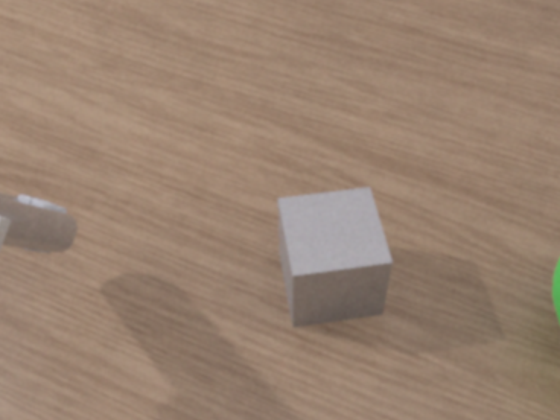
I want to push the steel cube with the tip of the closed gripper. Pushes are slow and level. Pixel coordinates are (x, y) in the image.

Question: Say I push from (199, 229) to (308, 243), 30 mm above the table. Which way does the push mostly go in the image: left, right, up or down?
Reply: right

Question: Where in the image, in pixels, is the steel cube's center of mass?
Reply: (331, 257)

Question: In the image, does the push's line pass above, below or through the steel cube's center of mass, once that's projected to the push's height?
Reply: Through it

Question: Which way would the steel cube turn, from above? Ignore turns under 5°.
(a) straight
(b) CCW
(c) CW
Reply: a
